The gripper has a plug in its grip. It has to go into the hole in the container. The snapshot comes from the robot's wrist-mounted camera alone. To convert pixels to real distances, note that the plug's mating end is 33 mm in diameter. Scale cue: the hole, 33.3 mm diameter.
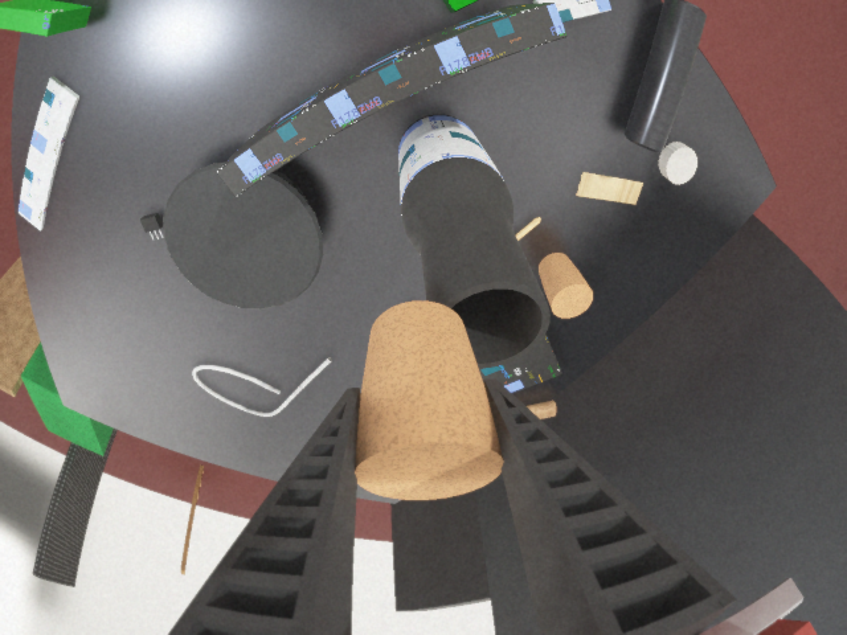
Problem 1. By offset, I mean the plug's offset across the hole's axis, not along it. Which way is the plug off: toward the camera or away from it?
Toward the camera, 4.3 mm.
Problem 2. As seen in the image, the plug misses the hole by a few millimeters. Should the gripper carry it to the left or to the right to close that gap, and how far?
To the right, 22.8 mm
